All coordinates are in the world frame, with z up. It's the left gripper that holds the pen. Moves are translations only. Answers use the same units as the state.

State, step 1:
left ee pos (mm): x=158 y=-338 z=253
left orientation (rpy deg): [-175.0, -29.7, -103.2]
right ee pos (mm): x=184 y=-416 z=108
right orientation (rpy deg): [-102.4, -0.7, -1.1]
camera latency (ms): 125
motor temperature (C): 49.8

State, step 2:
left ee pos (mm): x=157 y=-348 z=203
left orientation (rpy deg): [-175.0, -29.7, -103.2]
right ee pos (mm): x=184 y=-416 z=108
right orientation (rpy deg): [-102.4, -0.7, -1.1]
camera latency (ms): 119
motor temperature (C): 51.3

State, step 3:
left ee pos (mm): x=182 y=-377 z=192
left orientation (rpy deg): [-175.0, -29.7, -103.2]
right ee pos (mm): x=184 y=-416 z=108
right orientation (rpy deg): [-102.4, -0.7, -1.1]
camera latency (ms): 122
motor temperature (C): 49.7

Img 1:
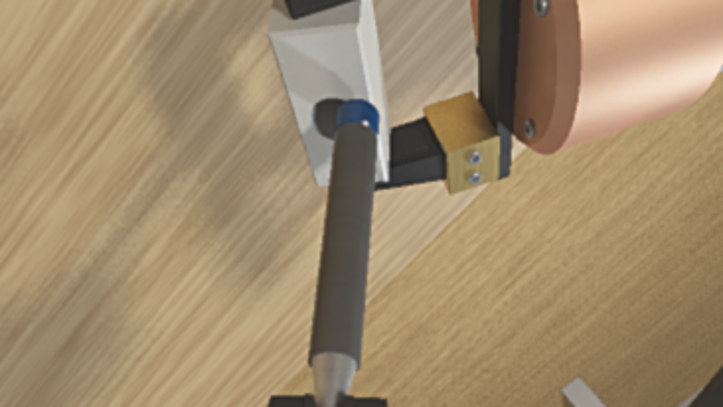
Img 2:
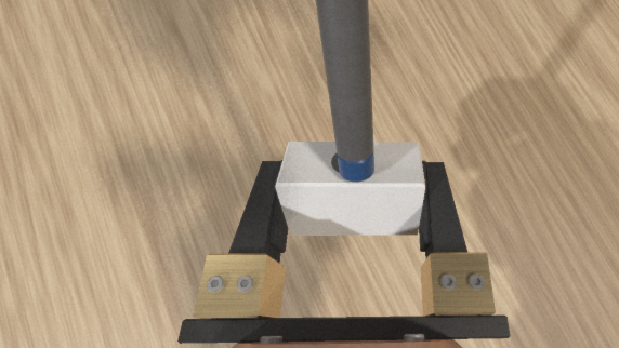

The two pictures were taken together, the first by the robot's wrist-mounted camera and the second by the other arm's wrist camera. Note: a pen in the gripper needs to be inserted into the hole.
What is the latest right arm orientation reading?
[-102.4, -0.7, -1.1]
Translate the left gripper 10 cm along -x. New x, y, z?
x=82 y=-377 z=192
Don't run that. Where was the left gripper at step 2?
x=157 y=-348 z=203
